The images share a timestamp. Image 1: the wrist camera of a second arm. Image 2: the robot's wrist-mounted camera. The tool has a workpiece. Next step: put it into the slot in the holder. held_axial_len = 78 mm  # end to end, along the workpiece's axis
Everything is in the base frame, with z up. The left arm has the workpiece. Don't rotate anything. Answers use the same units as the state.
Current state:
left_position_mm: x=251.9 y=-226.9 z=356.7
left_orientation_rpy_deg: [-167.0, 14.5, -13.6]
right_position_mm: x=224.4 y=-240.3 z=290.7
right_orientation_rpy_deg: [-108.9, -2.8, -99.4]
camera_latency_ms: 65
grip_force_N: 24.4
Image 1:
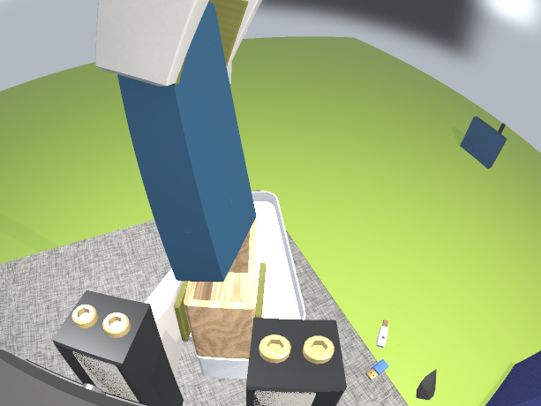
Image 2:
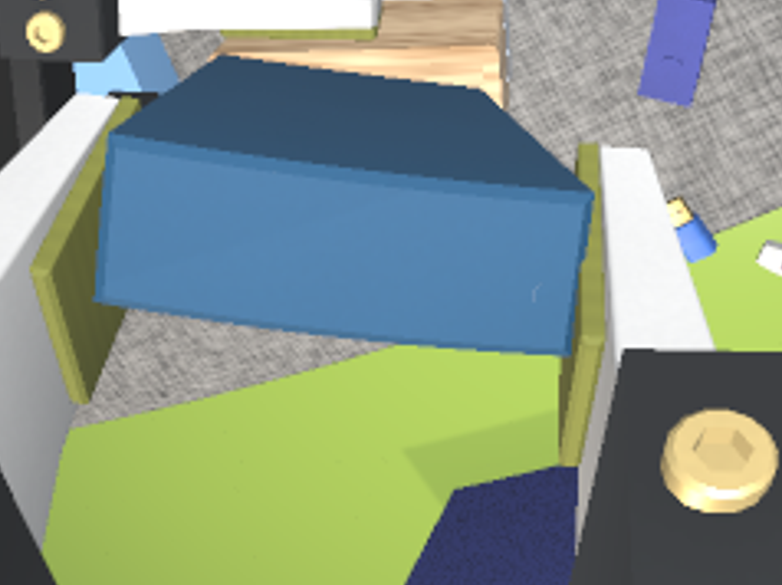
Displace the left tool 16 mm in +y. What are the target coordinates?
x=251.9 y=-210.9 z=356.7
